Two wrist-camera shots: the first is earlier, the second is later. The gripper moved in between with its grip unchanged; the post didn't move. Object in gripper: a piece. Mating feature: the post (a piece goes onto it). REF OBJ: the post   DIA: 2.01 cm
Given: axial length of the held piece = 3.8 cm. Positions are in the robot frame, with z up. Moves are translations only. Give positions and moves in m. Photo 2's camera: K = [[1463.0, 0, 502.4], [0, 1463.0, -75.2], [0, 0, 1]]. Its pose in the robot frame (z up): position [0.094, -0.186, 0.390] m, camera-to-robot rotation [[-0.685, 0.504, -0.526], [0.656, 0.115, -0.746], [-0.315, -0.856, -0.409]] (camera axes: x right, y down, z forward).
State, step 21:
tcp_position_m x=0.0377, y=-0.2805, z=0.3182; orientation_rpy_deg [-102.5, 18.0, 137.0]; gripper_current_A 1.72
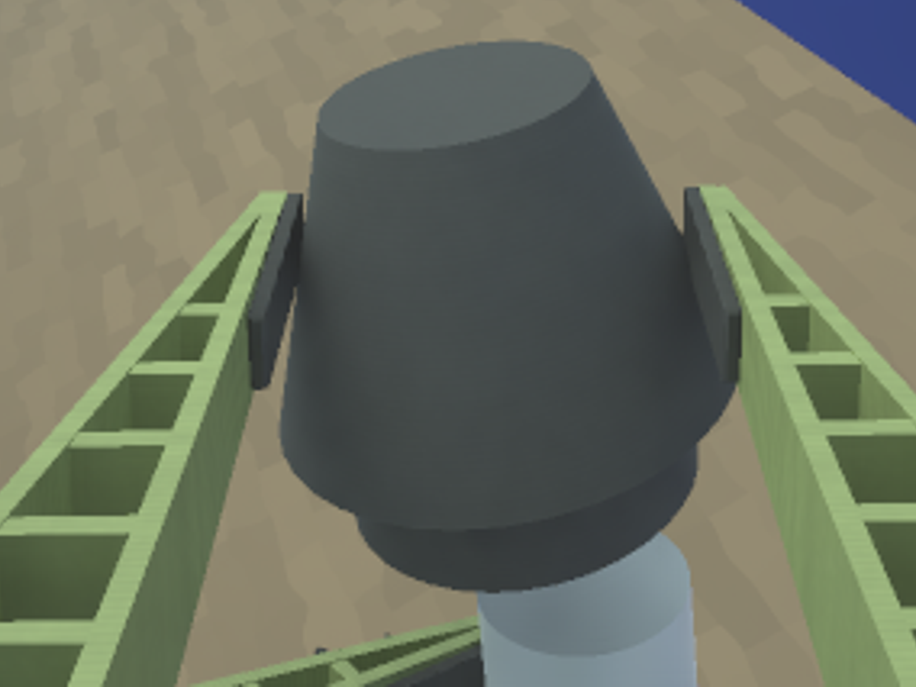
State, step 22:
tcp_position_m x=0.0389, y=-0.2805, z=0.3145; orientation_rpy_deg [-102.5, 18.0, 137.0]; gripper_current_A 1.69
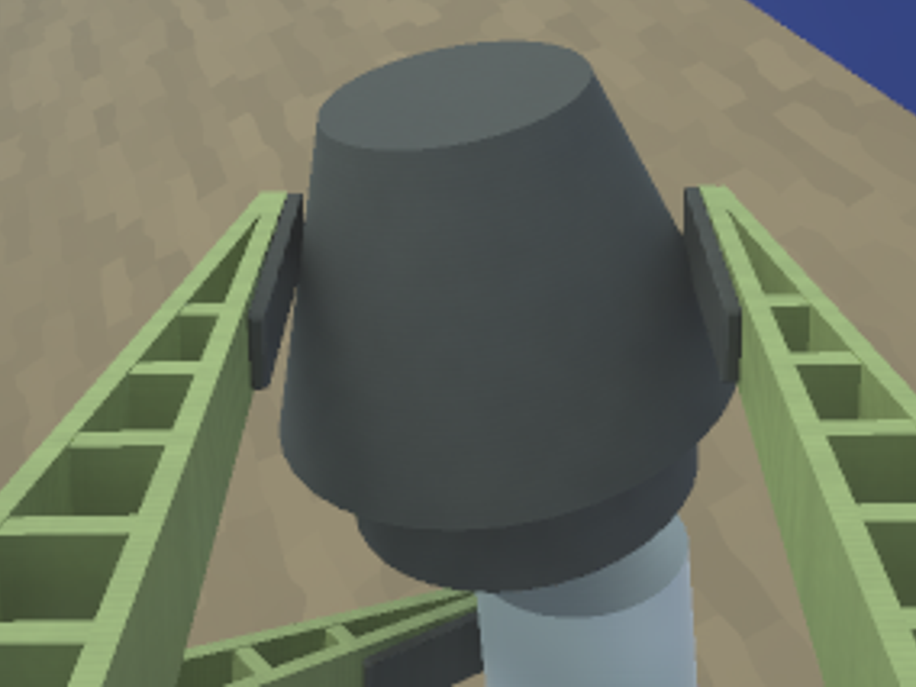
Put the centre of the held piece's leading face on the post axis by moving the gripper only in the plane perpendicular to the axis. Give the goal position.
x=0.0356, y=-0.2778, z=0.3134

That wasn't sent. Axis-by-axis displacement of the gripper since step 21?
x=0.0012, y=0.0000, z=-0.0037

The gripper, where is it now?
x=0.0389, y=-0.2805, z=0.3145
